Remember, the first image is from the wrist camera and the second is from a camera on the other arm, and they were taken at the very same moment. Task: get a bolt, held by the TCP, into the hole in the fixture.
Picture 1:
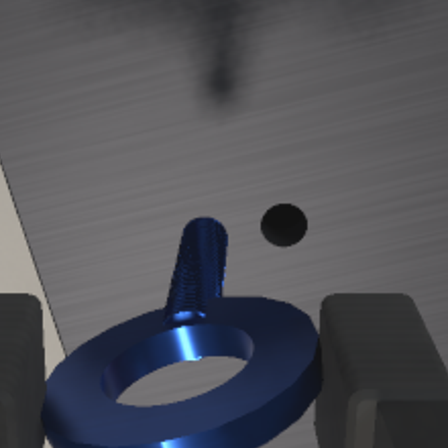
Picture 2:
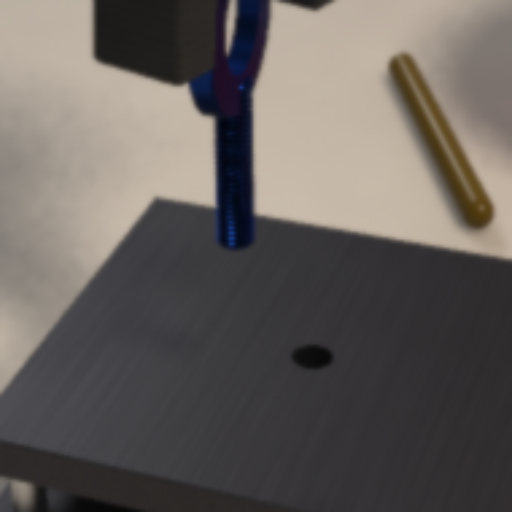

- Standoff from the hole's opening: 21.1 mm
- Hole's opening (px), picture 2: (312, 357)
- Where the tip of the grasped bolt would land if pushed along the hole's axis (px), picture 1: (208, 173)
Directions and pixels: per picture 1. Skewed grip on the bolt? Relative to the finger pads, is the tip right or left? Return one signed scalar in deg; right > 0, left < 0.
+5
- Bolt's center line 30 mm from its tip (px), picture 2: (231, 19)
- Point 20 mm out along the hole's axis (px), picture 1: (294, 293)
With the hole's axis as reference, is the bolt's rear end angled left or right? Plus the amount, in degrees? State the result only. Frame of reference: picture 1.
Left, 2°
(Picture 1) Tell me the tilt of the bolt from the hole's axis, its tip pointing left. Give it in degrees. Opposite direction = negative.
-2
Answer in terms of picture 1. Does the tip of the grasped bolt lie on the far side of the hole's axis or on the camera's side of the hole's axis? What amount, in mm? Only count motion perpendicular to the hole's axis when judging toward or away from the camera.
Camera's side, 7.5 mm
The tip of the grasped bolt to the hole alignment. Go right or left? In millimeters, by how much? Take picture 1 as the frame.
Right, 9.0 mm
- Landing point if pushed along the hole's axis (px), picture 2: (234, 373)
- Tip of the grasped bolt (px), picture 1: (205, 237)
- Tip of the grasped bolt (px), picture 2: (236, 240)
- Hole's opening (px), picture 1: (284, 225)
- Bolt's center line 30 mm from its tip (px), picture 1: (181, 380)
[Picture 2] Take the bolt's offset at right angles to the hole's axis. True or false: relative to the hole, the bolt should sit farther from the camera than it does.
True
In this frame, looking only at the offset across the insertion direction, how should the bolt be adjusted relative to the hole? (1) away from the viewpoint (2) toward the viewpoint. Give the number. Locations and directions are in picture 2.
1
